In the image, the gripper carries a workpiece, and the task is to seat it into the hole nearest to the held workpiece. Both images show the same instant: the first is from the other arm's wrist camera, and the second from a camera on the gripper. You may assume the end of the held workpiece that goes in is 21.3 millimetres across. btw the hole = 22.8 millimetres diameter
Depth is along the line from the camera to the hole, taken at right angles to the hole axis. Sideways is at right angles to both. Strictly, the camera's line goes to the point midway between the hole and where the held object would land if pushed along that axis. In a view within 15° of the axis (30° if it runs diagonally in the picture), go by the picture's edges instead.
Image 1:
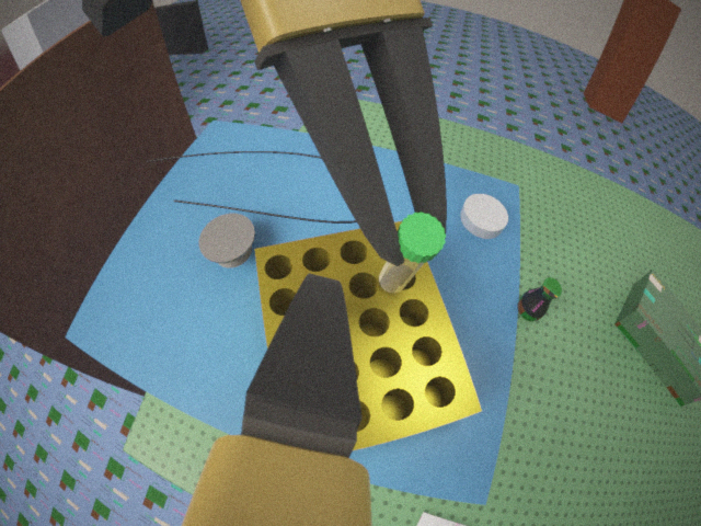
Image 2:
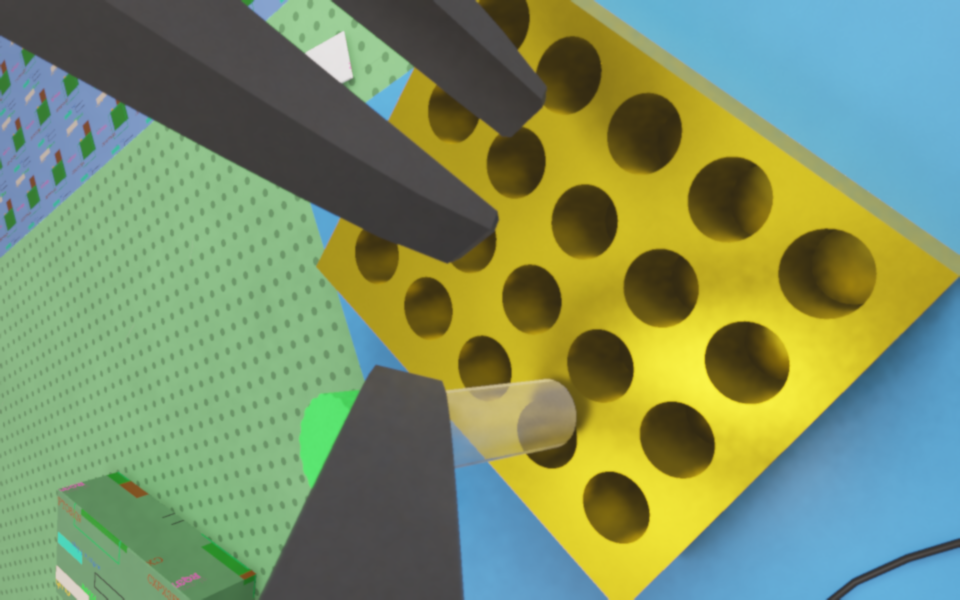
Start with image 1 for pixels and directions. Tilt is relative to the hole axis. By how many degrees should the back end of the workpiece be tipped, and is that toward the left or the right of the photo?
7°, toward the left.
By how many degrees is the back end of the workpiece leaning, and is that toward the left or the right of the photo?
7°, toward the right.
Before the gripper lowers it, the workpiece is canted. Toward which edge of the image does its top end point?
Right
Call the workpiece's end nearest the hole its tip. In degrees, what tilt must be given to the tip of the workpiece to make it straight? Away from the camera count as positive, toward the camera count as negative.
-8°
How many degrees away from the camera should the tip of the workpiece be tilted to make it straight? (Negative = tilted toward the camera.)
-8°
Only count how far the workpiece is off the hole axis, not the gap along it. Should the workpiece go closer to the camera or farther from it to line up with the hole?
Farther
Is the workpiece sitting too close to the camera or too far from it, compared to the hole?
Too close
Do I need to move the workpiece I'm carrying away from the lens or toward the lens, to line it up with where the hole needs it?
I need to move it away from the lens.
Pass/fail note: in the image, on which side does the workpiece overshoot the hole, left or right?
Left
